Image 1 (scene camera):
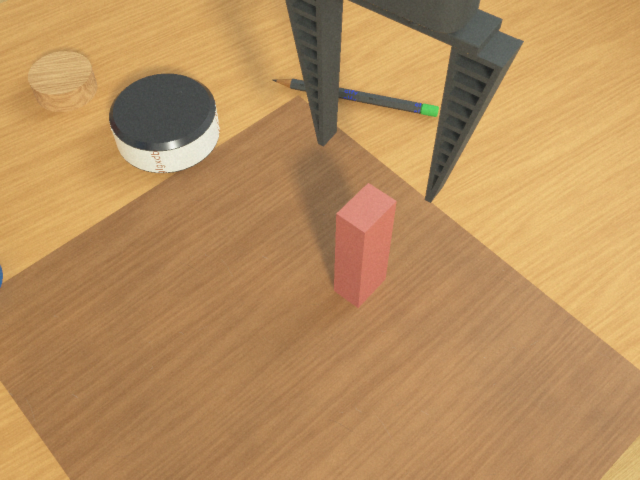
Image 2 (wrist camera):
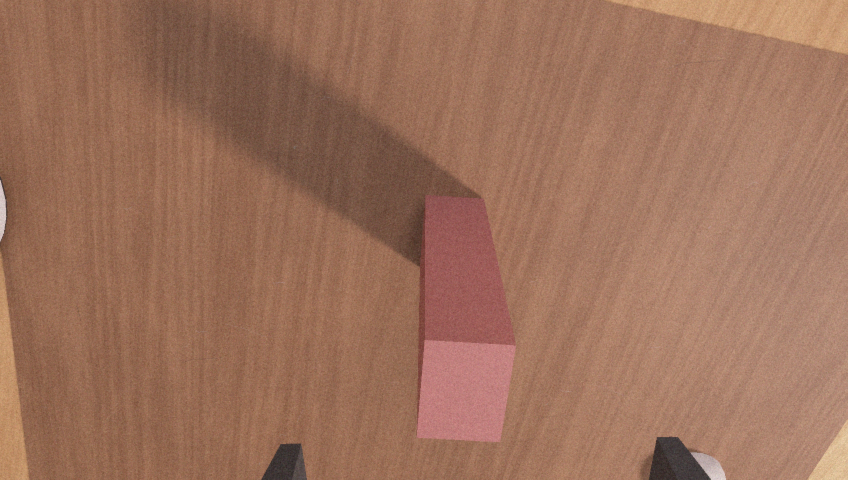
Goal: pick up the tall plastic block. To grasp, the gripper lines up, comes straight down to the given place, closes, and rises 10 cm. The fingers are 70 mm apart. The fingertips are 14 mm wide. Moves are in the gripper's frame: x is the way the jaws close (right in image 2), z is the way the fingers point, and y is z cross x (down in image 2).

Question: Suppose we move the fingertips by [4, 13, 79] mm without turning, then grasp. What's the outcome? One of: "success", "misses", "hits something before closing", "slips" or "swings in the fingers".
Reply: success
